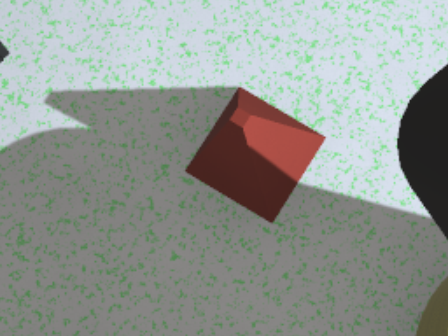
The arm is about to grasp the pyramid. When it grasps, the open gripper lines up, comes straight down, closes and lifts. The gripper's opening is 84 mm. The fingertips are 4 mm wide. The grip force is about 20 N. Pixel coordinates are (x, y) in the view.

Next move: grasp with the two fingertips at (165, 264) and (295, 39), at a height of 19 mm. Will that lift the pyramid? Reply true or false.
true
